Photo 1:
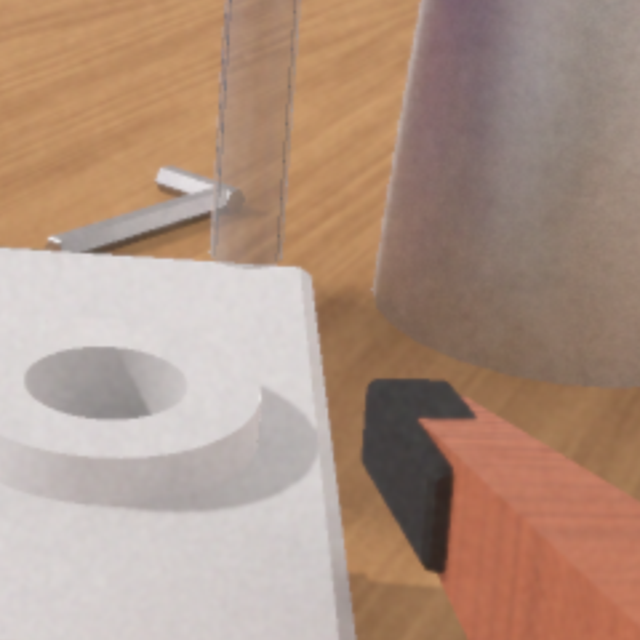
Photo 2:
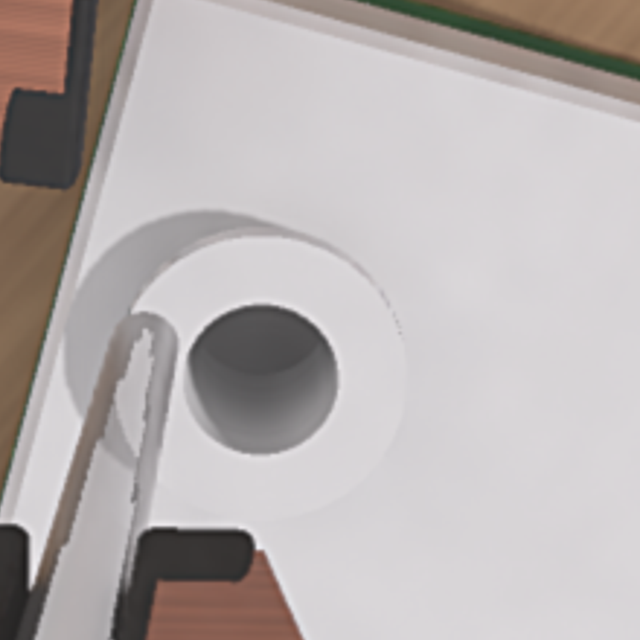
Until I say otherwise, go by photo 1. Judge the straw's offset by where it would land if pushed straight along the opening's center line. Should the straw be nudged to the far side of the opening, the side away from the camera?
Yes
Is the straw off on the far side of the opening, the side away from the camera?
No
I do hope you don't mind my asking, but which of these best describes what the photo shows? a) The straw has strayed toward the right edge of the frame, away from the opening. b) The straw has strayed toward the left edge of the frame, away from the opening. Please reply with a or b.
a
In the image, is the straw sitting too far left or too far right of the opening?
Right
